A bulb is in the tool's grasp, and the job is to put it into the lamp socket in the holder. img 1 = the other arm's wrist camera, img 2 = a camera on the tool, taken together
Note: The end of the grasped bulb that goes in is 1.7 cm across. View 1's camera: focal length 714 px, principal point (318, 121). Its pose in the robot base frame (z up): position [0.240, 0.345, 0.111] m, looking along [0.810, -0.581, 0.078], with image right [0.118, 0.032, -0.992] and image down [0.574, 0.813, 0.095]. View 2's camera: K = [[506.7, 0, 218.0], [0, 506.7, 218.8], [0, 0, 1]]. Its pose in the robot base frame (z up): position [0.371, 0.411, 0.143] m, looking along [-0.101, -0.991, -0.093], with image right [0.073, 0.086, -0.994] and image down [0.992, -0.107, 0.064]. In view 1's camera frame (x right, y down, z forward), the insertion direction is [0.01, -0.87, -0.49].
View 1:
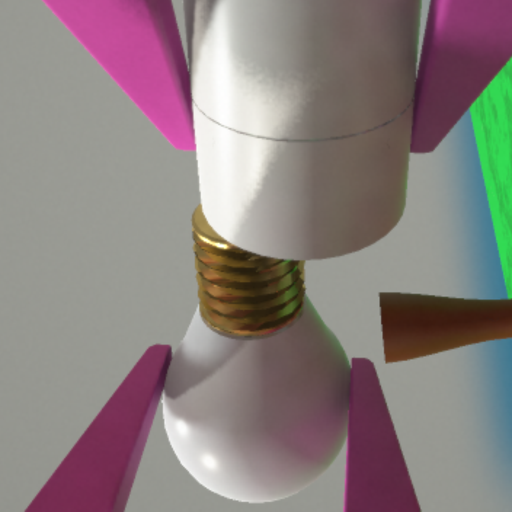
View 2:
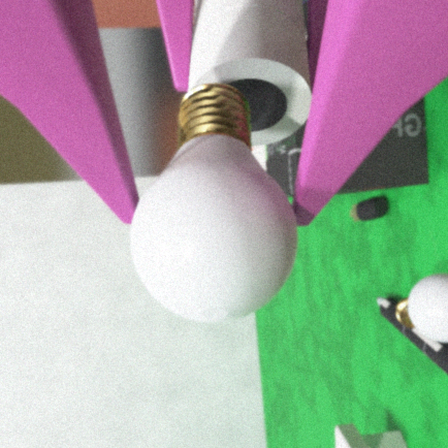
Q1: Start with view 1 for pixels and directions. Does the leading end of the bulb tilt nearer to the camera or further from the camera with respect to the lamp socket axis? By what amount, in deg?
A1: Further, 4.3°
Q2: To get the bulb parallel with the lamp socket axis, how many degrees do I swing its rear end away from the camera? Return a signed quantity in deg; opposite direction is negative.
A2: 4.3
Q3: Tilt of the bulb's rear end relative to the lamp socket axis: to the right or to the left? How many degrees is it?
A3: Right, 1.0°
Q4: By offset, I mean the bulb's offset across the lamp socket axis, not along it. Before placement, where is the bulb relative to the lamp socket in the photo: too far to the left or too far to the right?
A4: It's too far to the left.
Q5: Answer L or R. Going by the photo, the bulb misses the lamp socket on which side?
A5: L
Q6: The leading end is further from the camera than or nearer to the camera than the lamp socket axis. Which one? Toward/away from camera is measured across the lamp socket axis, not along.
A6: Nearer
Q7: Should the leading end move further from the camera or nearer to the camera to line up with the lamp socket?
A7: Further
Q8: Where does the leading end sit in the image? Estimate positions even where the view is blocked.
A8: (246, 211)
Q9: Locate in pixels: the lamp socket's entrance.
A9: (303, 193)
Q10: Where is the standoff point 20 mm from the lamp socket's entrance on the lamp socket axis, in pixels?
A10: (304, 294)
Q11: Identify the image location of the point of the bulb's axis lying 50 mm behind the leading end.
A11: (263, 449)
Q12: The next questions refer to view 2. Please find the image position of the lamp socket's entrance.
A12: (249, 106)
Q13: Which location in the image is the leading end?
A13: (214, 108)
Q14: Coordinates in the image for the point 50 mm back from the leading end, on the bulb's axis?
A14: (214, 298)
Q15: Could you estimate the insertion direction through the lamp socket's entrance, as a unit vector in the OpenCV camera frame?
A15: [0.02, -0.85, 0.52]
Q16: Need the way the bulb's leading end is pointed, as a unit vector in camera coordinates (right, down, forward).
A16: [-0.01, -0.82, 0.58]
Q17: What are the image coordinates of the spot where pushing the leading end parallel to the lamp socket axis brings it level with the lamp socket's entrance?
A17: (214, 101)
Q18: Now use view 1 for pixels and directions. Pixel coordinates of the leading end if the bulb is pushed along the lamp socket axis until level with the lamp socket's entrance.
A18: (245, 197)
